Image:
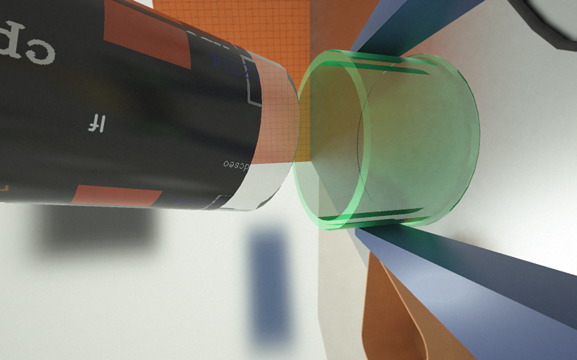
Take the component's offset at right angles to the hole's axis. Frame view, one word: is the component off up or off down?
up

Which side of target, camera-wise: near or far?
Far.

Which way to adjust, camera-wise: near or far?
Near.

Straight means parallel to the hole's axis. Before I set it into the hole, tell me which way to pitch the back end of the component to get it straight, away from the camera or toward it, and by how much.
Away from the camera by 20.5°

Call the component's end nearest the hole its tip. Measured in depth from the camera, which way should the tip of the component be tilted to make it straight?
Toward the camera

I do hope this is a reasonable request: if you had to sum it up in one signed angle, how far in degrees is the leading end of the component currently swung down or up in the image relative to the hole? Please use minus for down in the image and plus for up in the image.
-10.1°

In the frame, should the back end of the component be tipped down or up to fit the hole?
down
